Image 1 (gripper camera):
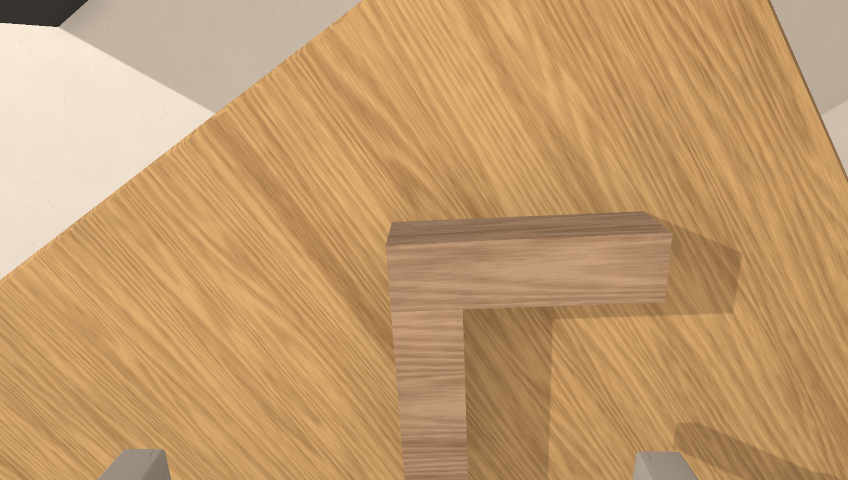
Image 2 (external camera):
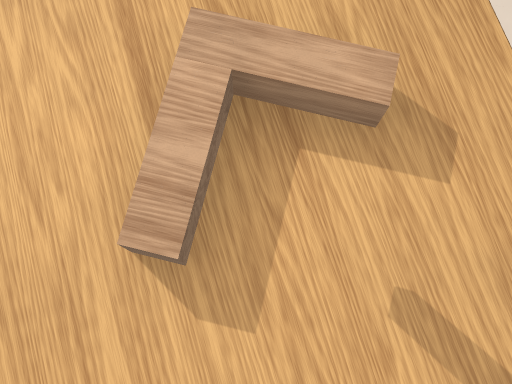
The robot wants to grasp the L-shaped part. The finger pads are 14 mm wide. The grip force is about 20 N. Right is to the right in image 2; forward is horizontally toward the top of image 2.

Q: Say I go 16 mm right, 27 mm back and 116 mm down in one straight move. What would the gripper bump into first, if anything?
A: Nothing
